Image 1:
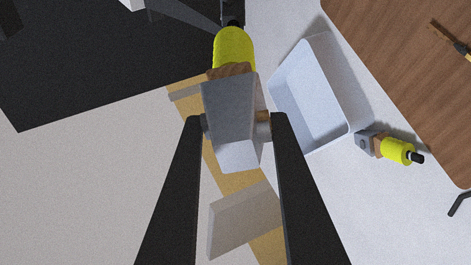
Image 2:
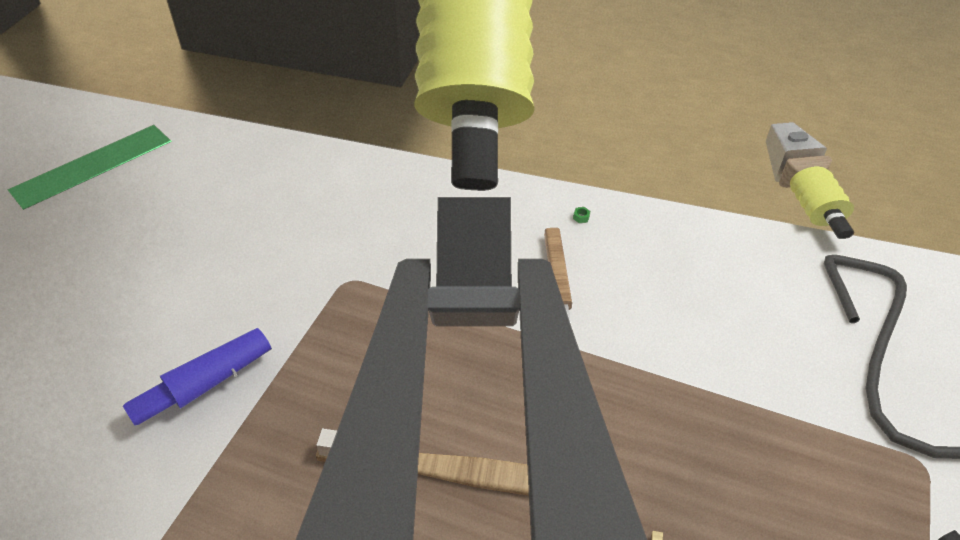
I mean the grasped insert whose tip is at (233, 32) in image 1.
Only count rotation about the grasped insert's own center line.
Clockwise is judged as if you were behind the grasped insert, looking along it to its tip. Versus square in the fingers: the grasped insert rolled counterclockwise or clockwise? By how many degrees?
Counterclockwise, 11.4°

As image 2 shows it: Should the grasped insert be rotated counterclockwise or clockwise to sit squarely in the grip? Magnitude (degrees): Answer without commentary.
Counterclockwise, 11.4°

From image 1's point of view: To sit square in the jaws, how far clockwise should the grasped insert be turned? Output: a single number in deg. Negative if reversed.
+11.4
